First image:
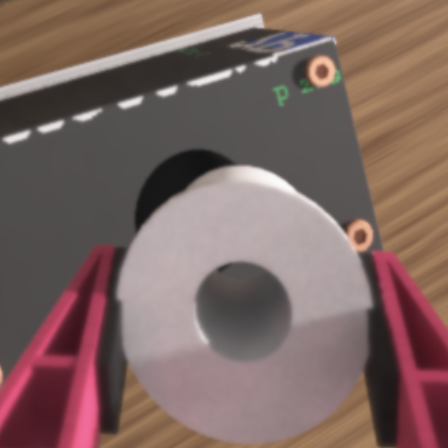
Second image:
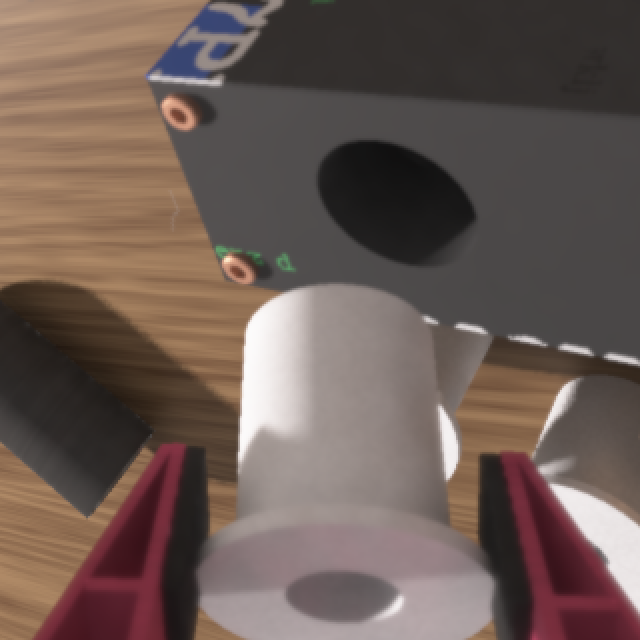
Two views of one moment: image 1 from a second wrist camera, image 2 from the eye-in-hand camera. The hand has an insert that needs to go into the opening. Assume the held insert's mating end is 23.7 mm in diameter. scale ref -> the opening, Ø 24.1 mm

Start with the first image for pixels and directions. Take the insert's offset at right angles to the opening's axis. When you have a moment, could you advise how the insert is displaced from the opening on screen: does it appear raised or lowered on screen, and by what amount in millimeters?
Raised, 1.7 mm

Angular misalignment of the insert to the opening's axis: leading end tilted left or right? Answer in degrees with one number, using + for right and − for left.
24

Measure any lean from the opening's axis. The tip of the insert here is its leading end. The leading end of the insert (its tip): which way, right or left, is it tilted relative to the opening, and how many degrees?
Right, 24°

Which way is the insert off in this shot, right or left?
It's off to the left.

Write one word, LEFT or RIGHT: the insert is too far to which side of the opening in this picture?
LEFT
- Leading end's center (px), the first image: (241, 240)
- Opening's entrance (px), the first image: (195, 214)
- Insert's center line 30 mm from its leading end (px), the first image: (242, 305)
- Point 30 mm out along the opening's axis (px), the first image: (266, 262)
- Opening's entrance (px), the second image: (394, 205)
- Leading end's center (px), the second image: (338, 342)
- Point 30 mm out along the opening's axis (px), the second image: (307, 368)
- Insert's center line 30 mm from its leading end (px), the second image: (343, 578)
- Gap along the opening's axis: 23.7 mm
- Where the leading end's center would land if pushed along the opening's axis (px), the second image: (404, 216)
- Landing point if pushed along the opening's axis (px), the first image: (188, 205)
